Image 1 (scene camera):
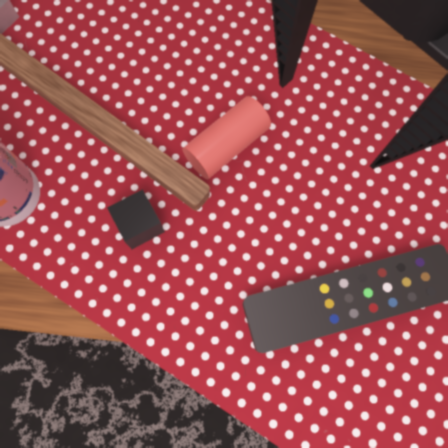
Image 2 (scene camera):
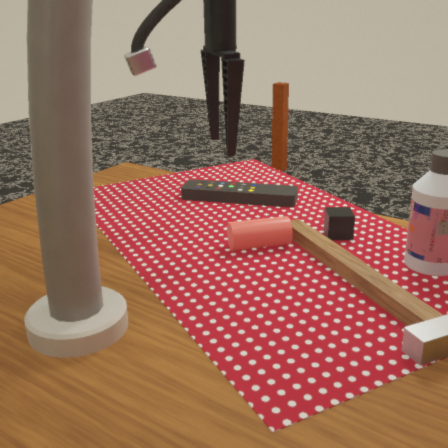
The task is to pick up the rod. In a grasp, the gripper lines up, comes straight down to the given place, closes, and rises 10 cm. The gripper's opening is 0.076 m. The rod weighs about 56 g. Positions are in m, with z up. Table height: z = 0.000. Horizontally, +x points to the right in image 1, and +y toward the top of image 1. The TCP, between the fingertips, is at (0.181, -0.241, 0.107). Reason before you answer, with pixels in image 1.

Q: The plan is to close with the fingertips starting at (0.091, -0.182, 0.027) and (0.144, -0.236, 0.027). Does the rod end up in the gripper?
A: Open fingertips: (196, 100) and (261, 160)
Their height above the table: 0.027 m
Way in: clear.
The fingers overlap it by 0.006 m from their tips.
They meet a corner or a slope.
That's too steep for friction to hold.
Answer: No
